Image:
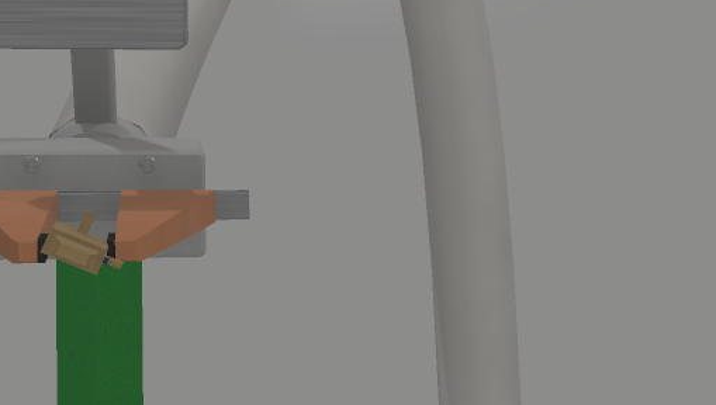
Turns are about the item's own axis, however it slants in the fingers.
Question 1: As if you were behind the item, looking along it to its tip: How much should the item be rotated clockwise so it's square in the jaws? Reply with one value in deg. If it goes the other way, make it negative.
24
